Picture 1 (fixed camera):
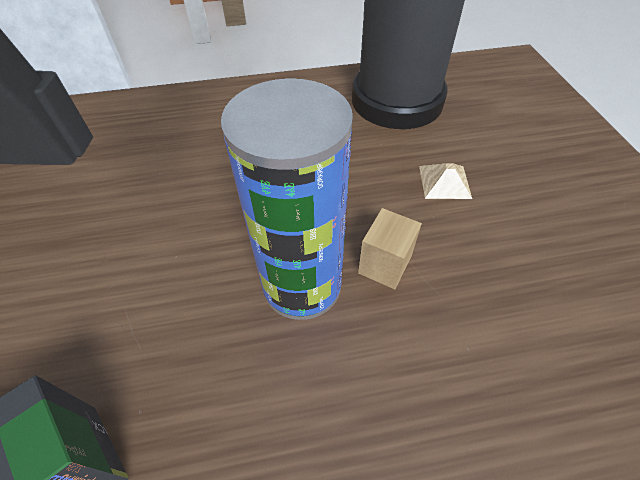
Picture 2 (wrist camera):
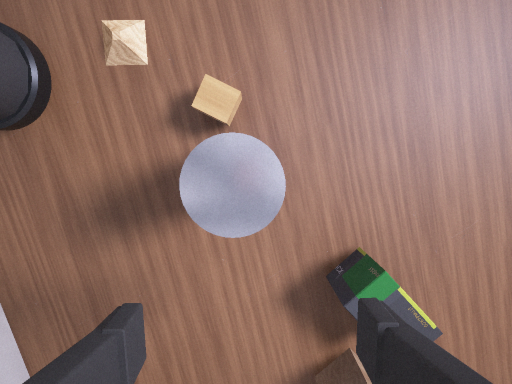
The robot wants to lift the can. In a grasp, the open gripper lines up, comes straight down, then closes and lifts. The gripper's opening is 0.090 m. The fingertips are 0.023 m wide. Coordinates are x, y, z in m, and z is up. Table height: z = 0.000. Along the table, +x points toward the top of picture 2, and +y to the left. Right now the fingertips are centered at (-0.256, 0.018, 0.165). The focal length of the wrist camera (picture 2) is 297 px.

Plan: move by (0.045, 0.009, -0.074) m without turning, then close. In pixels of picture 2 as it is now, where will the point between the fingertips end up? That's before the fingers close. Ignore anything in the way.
(237, 196)

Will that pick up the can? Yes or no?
Yes

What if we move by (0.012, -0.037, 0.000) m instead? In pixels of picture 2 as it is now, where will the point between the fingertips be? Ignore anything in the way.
(338, 301)

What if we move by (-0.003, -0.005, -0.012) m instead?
(261, 318)
